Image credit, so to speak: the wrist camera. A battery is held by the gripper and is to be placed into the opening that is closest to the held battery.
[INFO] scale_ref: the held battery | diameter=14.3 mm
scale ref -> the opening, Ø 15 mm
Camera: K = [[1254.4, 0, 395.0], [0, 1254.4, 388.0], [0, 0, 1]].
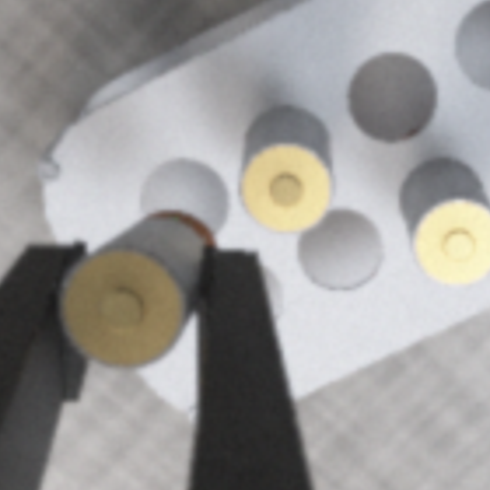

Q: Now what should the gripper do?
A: Tilt the battery's tail end 4.2° right and 10.7° to the far side, pivoting on its tip. Move the battery 0.5 mm left and 1.5 mm to the near side. Then guide it straight in.
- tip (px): [172, 256]
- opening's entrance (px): [185, 202]
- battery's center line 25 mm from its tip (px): [151, 279]
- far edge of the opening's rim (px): [173, 242]
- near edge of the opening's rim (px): [197, 160]
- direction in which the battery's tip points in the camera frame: [-0.06, -0.22, 0.97]
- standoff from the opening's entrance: 24.6 mm
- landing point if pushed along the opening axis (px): [185, 211]
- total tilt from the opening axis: 11.4°
